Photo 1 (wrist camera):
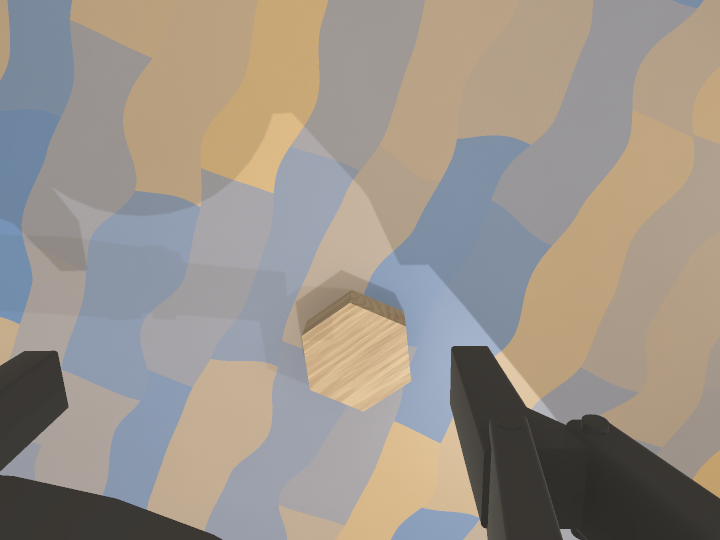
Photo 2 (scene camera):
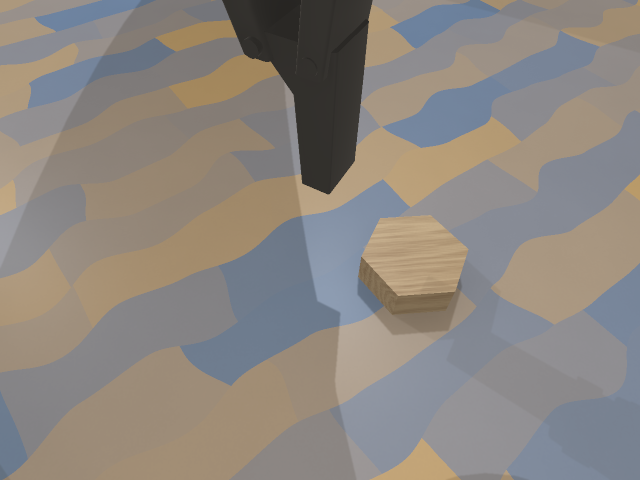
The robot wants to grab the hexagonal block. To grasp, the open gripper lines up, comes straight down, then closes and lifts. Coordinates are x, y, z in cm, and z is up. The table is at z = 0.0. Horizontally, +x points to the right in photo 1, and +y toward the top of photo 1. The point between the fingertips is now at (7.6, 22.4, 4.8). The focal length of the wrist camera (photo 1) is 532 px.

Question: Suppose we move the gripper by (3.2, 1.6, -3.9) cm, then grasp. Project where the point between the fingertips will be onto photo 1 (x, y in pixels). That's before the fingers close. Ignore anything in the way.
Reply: (378, 278)

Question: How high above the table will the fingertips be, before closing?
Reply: 0.8 cm

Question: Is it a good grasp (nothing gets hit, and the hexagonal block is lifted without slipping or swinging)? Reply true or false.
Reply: false

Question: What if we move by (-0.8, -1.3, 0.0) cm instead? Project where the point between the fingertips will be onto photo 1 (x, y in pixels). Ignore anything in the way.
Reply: (225, 420)

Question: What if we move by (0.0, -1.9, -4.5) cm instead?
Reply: (285, 367)

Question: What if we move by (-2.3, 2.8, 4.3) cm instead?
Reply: (57, 344)

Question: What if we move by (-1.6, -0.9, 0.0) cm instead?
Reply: (196, 406)

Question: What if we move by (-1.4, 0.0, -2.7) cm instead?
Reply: (229, 337)

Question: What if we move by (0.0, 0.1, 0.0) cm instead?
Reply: (254, 373)

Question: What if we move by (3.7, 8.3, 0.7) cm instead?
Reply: (407, 29)
